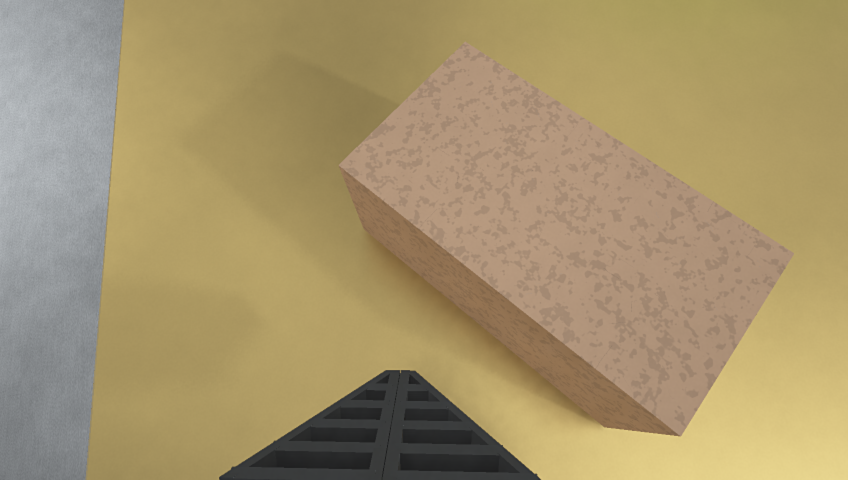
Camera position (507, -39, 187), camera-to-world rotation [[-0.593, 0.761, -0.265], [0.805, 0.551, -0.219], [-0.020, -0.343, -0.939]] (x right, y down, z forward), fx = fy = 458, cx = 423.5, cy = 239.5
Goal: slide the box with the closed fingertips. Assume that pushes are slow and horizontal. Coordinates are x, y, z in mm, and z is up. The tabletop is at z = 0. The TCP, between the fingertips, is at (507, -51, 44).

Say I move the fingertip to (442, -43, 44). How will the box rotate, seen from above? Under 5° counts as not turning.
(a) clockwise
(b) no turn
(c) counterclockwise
b

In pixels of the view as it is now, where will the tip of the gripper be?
(537, 232)
